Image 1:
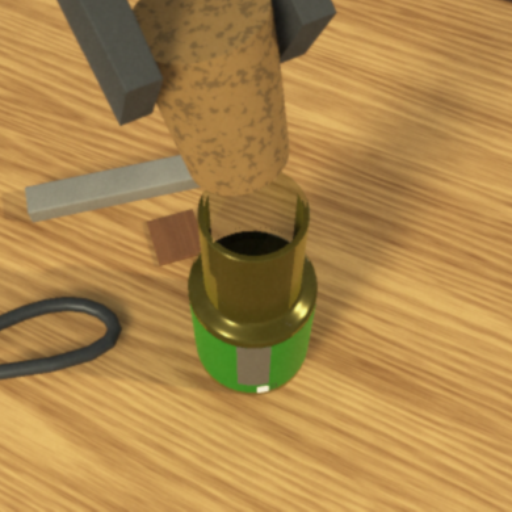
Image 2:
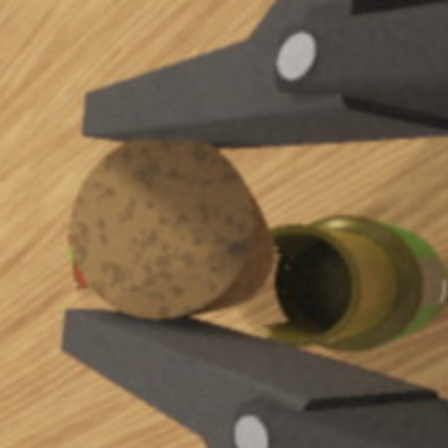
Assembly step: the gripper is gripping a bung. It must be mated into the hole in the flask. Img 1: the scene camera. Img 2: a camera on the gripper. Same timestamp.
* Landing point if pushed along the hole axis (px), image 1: (239, 234)
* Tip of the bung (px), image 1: (237, 154)
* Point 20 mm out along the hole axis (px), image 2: (265, 286)
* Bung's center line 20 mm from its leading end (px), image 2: (191, 242)

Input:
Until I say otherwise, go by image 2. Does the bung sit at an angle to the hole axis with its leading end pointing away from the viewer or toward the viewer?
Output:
Away
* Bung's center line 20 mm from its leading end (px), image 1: (221, 97)
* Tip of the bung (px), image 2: (213, 252)
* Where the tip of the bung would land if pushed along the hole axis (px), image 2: (276, 256)

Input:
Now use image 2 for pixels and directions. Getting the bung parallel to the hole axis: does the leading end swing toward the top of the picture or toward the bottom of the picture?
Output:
Up

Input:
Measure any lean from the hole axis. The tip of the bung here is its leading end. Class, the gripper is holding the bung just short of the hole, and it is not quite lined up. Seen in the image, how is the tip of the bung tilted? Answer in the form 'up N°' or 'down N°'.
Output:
down 4°
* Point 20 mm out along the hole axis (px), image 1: (253, 175)
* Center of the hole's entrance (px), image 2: (292, 285)

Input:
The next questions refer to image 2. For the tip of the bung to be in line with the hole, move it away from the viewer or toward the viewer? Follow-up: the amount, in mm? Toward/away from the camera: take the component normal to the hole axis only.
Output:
4.0 mm toward

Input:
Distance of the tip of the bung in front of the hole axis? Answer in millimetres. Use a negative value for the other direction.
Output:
-4.0
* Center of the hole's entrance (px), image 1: (253, 211)

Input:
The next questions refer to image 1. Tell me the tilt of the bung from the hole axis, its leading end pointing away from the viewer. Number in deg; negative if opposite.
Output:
-7
